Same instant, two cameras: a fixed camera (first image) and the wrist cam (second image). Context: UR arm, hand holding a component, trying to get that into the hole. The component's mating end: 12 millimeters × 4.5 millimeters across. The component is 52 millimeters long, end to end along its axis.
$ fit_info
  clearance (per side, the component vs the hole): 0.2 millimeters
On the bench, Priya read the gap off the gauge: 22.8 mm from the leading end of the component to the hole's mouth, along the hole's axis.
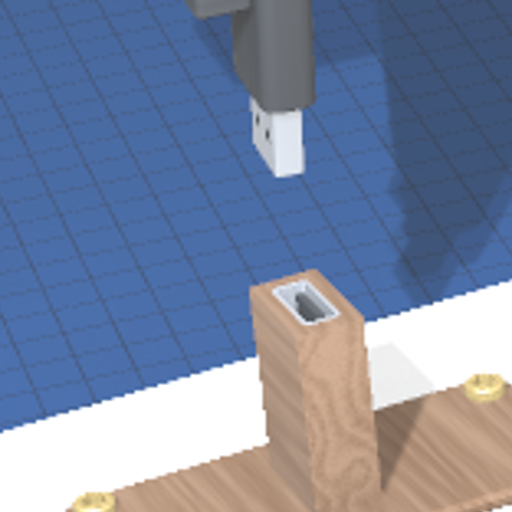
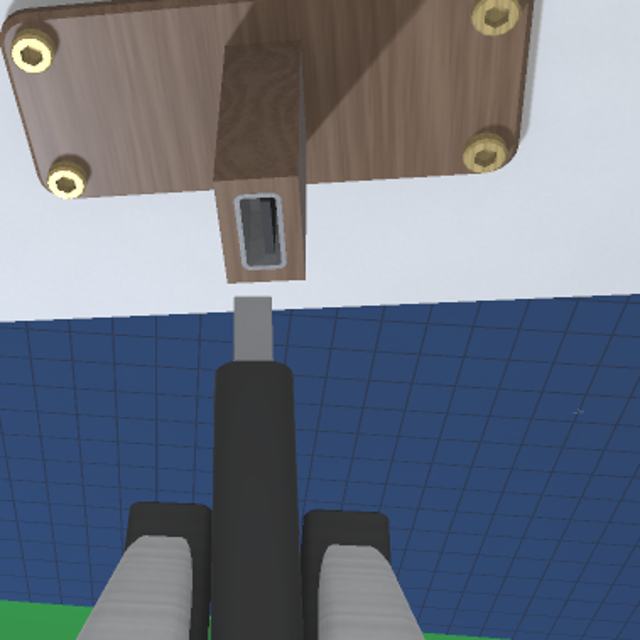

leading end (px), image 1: [278, 158]
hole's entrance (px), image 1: [305, 302]
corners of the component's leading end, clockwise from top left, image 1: [253, 143], [281, 138], [304, 173], [276, 178]
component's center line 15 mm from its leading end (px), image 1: [274, 69]
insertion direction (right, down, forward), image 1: [0.09, 0.80, 0.59]
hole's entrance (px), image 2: [261, 232]
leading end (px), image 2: [251, 327]
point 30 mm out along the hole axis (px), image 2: [253, 396]
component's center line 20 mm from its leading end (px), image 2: [253, 461]
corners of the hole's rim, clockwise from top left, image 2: [238, 198], [275, 196], [281, 264], [247, 266]
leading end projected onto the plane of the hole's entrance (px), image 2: [257, 207]
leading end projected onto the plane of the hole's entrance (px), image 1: [293, 290]
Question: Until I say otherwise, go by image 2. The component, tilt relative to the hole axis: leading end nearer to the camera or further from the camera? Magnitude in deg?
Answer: 3° nearer
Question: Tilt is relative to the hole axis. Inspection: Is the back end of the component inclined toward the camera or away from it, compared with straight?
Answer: The back end is inclined 3° away from the camera.
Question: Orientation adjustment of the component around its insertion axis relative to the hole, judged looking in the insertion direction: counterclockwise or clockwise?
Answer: counterclockwise
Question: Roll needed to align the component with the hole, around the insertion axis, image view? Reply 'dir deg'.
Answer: ccw 6
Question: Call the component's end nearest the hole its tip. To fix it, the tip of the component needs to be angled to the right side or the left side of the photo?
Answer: It needs to be angled to the right side.
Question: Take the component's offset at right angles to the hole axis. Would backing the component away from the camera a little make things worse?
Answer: No
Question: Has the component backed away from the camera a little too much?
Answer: No
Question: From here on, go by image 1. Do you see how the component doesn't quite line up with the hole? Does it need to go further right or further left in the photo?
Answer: It needs to go further right.
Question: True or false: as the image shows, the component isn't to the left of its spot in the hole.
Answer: False
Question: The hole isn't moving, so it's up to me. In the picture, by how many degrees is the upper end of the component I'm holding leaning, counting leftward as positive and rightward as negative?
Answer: -3°
